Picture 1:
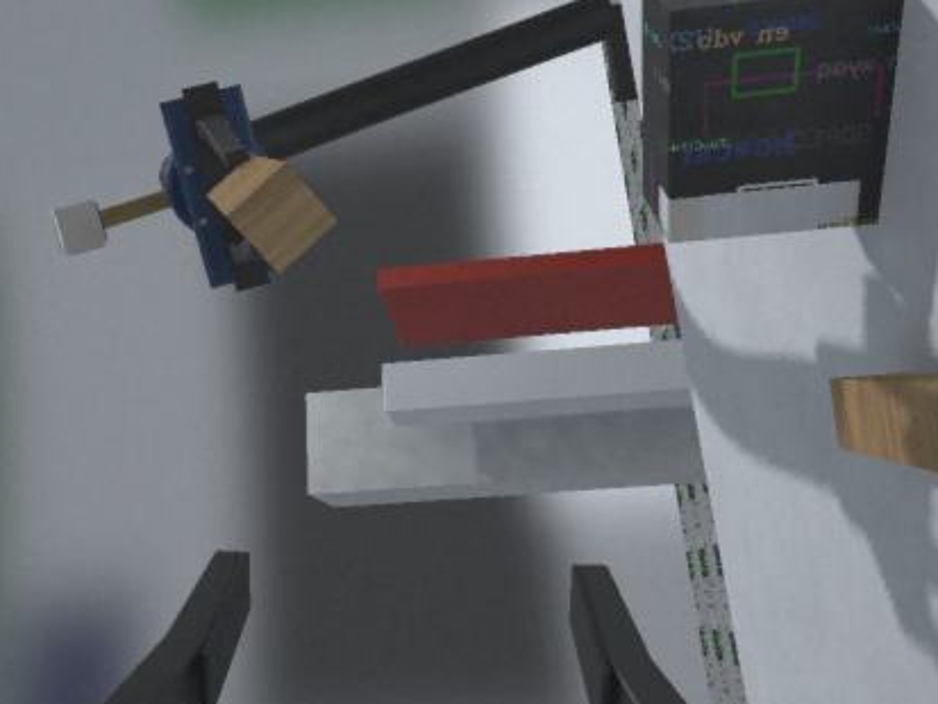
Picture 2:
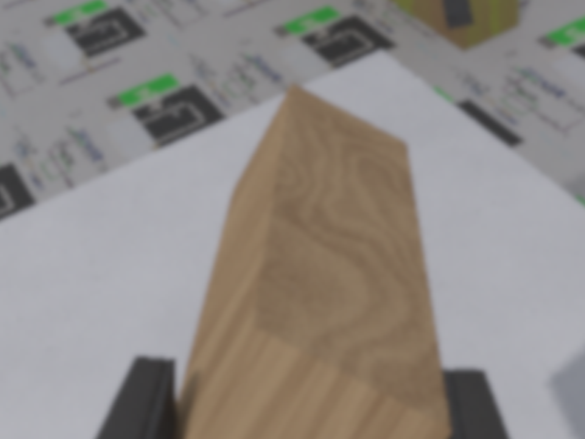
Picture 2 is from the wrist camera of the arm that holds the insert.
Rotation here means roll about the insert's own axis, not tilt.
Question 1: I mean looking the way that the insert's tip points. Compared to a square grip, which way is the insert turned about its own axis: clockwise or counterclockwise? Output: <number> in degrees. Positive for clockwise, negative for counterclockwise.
27
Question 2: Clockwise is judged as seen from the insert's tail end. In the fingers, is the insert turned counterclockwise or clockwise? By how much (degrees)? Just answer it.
Clockwise, 27°
